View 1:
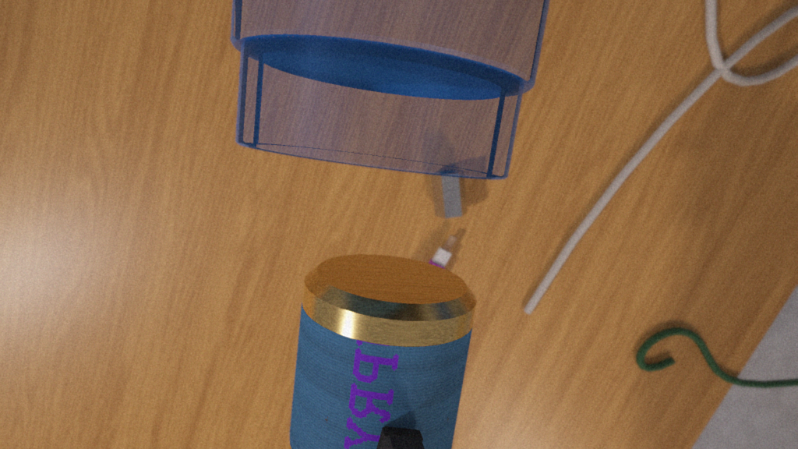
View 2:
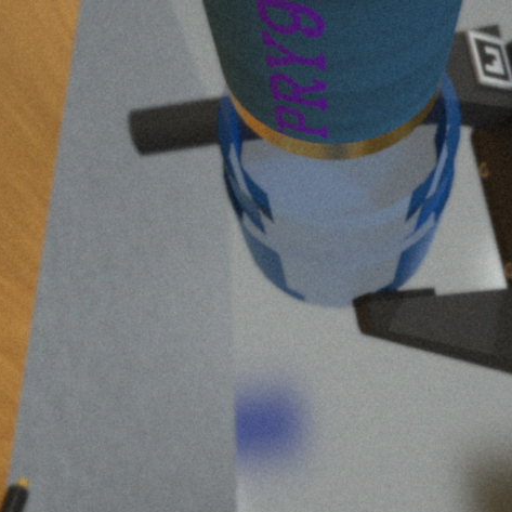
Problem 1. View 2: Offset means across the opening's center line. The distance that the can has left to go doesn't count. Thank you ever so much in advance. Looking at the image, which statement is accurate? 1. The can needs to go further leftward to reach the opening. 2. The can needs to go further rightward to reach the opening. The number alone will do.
2
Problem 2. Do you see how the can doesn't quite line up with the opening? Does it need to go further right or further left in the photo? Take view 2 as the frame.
It needs to go further right.
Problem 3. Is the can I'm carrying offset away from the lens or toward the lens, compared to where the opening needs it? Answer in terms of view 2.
It's offset toward the lens.
